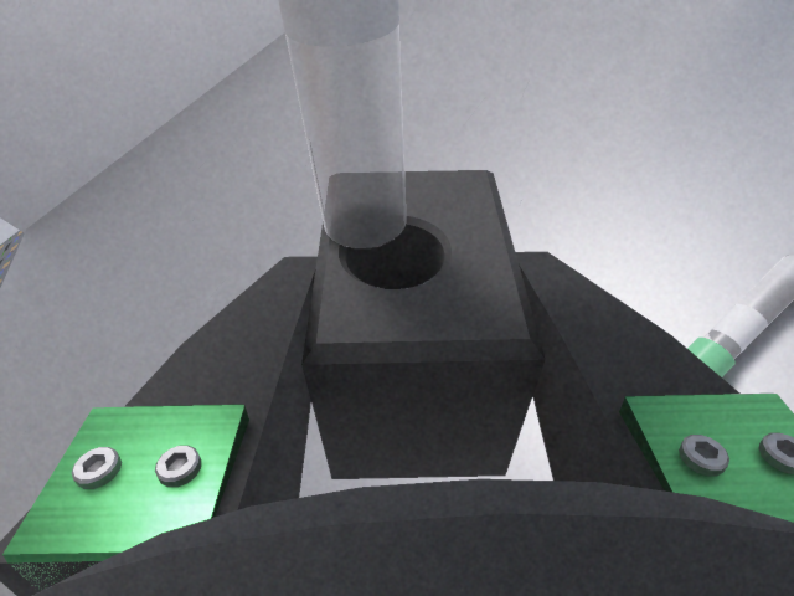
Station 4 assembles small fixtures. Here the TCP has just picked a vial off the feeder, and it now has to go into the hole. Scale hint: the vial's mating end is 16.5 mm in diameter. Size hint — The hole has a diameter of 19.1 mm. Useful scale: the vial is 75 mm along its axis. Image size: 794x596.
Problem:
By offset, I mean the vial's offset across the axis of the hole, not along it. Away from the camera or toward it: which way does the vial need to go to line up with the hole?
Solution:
toward
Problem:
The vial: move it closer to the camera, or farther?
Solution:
Closer
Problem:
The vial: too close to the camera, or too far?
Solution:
Too far
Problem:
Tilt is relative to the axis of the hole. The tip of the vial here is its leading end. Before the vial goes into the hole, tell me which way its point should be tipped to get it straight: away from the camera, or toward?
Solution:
Toward
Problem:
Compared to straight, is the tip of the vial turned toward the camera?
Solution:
No
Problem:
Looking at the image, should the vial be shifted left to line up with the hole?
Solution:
No
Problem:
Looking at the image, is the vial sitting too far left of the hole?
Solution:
Yes
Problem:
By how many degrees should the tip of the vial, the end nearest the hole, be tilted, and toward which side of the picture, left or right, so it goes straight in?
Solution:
1.8° to the left
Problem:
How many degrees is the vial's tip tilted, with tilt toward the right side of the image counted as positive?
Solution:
1.8°
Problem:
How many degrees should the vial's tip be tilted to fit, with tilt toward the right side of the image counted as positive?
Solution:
-1.8°
